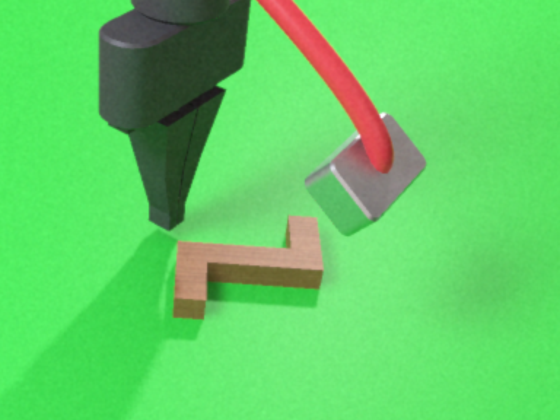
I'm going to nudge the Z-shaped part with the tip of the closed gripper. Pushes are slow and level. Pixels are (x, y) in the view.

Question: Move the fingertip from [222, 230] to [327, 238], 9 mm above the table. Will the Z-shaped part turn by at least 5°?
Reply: Yes

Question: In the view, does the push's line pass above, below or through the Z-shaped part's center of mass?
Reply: Above it

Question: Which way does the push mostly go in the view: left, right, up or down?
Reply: right
